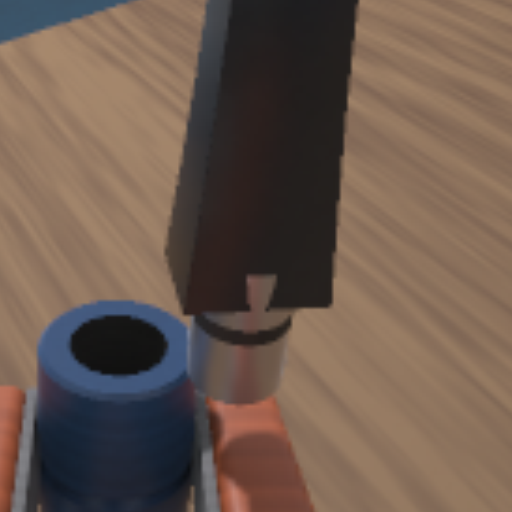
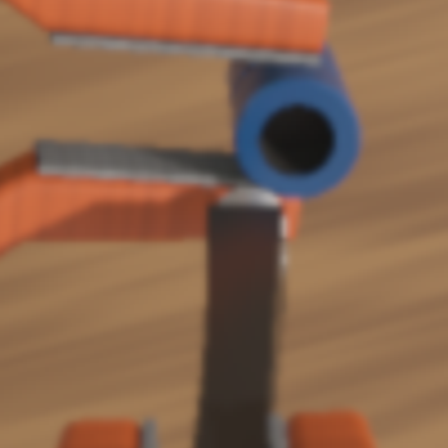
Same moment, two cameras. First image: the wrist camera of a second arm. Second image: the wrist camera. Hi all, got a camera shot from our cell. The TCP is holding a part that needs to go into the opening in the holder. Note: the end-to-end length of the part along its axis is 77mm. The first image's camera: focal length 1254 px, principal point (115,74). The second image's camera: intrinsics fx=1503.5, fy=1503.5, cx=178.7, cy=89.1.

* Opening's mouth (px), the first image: (118,344)
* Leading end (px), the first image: (233,372)
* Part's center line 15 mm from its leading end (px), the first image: (254,208)
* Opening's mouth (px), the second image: (297,140)
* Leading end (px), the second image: (249,220)
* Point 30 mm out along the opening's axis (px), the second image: (325,260)
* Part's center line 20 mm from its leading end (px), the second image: (243,309)
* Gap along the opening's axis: 0.0 cm
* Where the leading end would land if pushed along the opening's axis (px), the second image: (249,218)
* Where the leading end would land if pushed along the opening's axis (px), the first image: (233,376)
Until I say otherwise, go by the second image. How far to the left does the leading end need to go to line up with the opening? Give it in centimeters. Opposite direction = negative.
-0.6
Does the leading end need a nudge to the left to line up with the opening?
No
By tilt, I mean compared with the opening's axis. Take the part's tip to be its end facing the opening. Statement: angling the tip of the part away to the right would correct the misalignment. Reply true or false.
false
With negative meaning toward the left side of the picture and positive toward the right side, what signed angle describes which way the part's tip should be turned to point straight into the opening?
-3.8°
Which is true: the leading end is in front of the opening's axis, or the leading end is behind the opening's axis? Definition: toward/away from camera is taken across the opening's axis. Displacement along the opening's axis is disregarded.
Behind
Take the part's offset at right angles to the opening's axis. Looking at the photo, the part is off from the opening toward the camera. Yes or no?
No
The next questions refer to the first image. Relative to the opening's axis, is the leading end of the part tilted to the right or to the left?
Left
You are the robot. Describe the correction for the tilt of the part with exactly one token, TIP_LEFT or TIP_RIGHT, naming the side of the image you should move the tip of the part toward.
TIP_RIGHT
